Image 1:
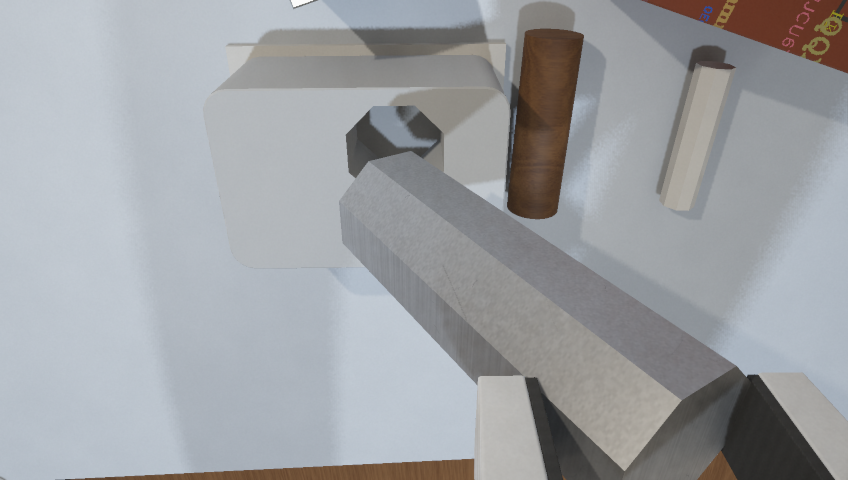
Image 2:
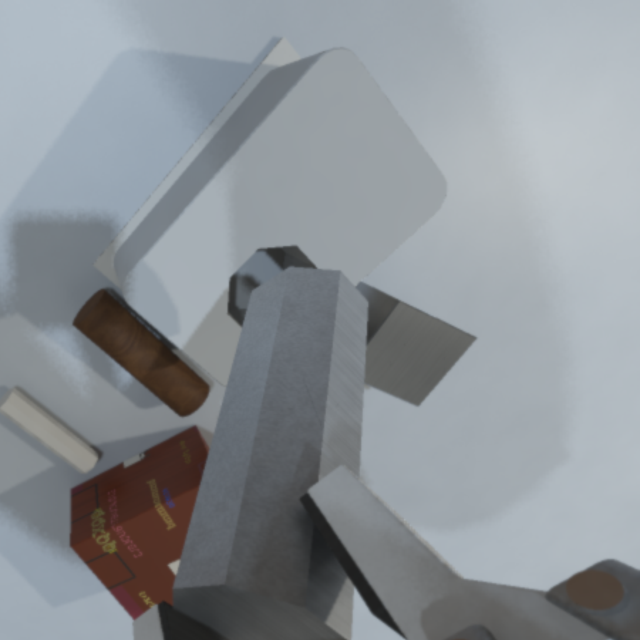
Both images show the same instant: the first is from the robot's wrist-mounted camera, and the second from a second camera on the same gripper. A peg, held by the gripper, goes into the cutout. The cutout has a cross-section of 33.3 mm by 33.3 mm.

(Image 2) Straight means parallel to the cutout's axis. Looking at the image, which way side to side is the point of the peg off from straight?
Right

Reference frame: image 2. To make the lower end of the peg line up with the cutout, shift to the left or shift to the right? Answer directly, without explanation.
Right

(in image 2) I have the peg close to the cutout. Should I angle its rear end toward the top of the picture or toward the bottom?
Top

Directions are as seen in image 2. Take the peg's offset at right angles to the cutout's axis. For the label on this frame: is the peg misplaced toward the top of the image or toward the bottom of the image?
Top

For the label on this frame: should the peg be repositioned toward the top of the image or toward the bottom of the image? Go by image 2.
Bottom
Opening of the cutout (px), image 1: [395, 153]
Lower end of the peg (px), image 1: [391, 207]
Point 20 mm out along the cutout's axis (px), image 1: [393, 176]
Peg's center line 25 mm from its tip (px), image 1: [438, 246]
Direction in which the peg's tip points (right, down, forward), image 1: [-0.53, -0.45, 0.72]
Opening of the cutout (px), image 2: [272, 292]
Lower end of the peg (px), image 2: [303, 313]
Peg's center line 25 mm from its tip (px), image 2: [294, 368]
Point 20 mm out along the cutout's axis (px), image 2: [292, 308]
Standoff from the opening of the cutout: 34 mm
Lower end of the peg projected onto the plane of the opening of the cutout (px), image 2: [266, 286]
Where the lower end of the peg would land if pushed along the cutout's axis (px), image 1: [395, 163]

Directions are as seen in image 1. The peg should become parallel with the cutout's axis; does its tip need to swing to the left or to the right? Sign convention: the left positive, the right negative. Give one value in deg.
-32

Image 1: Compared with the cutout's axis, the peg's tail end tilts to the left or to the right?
Right
